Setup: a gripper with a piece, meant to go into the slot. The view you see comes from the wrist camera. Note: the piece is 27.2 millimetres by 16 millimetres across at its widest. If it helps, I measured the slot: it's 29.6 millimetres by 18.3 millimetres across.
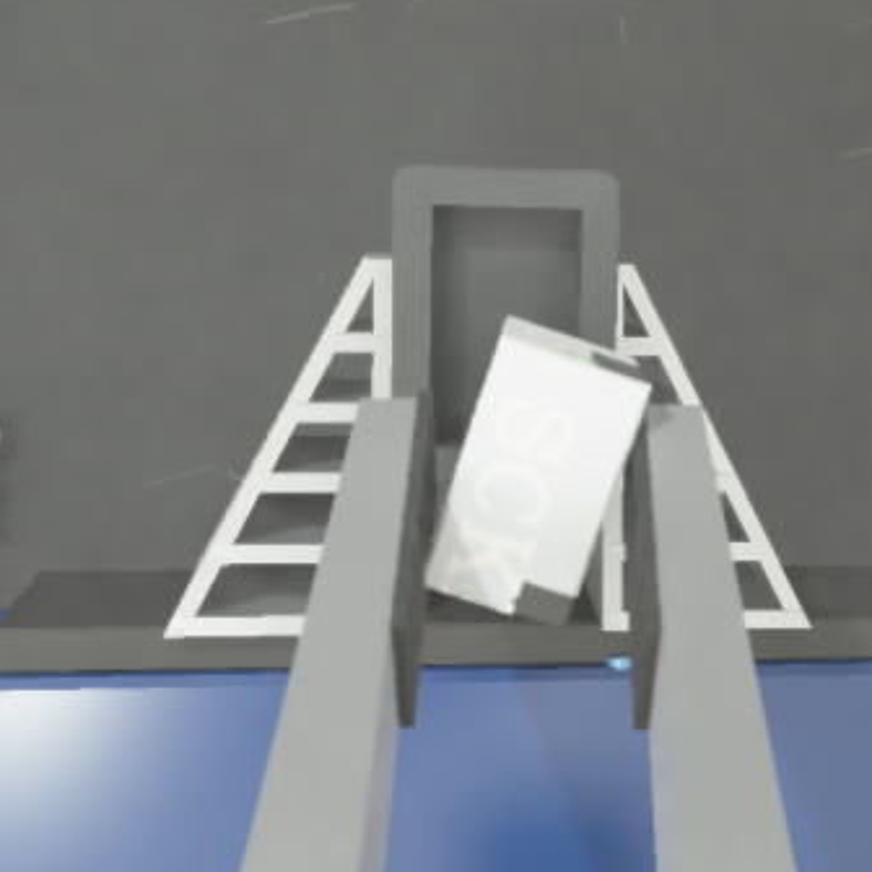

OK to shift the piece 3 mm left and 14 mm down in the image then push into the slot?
No. That move goes the wrong way. Swing the piece's tail end 5 deg right, pivoting on its leading end. Turn it 18 deg counterclockwise, as seen from its tail end. Move the piece 3 mm left and 14 mm up in the image. Then guide it straight in.
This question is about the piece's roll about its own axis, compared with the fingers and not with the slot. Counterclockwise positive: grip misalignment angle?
-18°
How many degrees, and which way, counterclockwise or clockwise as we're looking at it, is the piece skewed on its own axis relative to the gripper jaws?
18 degrees clockwise
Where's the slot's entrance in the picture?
(505, 328)
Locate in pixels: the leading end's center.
(534, 441)
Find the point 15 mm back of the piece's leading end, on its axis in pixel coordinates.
(534, 464)
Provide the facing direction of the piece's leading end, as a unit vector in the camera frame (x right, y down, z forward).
[-0.04, -0.13, 0.99]
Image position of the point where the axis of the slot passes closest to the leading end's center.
(507, 330)
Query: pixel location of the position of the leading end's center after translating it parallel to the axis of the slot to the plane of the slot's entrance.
(532, 437)
